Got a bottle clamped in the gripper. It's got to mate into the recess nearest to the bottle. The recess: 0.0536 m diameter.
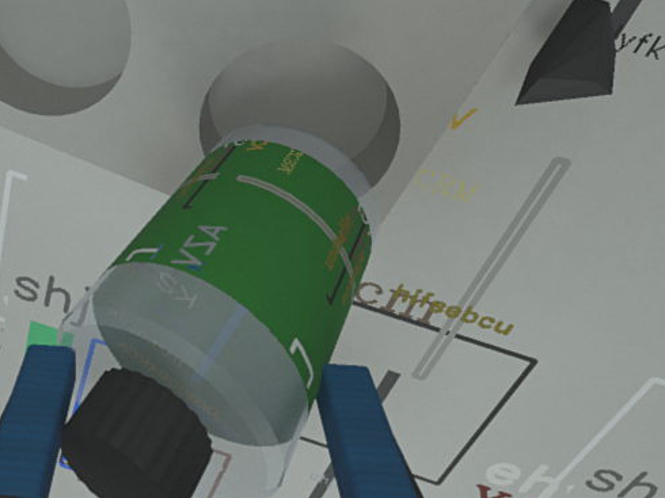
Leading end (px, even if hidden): [288, 198]
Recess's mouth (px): [296, 133]
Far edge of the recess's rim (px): [297, 215]
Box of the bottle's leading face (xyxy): [215, 127, 372, 262]
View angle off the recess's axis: 26 degrees
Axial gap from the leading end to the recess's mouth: 15.2 mm
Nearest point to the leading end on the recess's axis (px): [297, 159]
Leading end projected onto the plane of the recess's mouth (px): [288, 169]
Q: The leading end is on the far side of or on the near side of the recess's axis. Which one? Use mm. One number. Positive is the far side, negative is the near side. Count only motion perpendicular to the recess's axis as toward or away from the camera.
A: 11.3
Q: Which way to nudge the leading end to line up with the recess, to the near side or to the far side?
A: Near side
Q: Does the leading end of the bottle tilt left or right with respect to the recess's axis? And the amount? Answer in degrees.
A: 21 degrees right
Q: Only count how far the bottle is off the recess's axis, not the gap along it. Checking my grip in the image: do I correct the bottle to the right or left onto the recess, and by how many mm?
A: Right, 2.2 mm
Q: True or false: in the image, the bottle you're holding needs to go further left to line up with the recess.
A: False
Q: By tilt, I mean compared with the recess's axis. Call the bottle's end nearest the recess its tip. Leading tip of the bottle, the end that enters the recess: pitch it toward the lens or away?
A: Away
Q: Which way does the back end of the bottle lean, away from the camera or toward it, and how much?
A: Away from the camera, 6 degrees.
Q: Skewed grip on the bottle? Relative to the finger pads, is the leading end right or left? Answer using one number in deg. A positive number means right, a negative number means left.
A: 28
